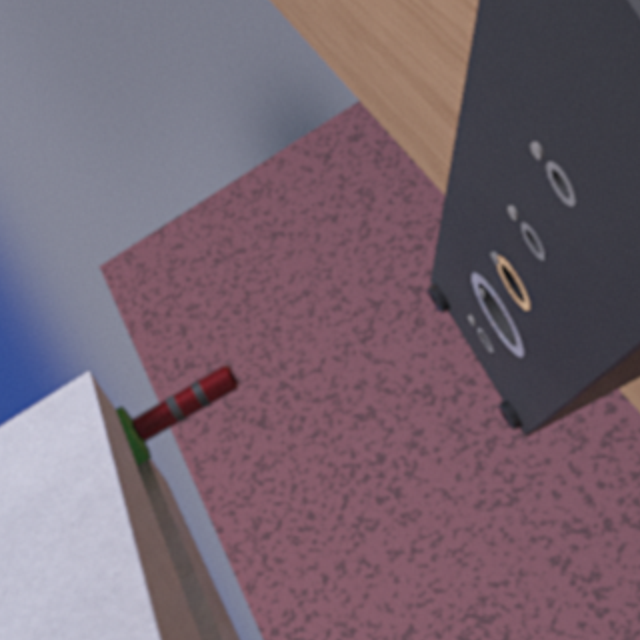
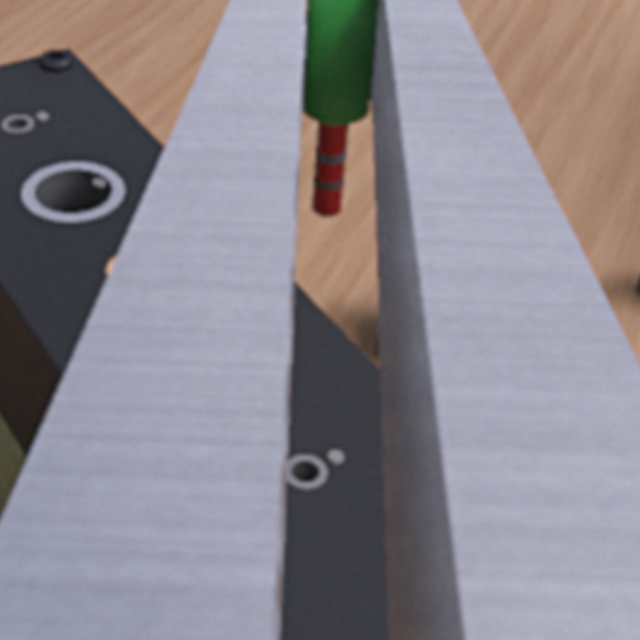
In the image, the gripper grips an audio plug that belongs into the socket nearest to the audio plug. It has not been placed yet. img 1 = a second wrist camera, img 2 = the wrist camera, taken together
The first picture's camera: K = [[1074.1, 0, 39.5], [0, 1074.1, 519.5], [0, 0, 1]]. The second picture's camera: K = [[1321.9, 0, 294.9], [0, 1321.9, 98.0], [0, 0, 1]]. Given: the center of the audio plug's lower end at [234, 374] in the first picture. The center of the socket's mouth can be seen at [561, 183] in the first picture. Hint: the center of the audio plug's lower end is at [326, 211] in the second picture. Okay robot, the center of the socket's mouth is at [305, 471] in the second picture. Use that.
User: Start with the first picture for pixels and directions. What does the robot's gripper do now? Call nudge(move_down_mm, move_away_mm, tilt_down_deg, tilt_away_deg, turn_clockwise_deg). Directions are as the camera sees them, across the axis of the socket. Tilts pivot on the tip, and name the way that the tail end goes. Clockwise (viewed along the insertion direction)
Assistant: nudge(0.0, 0.0, 0, 0, 0)
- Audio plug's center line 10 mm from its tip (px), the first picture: [163, 415]
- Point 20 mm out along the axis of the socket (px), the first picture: [397, 279]
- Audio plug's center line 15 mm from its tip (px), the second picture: [335, 98]
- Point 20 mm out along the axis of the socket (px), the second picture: [314, 355]
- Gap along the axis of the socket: 41.6 mm
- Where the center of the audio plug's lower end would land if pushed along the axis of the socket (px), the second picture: [305, 471]
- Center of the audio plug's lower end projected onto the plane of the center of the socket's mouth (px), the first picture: [560, 184]
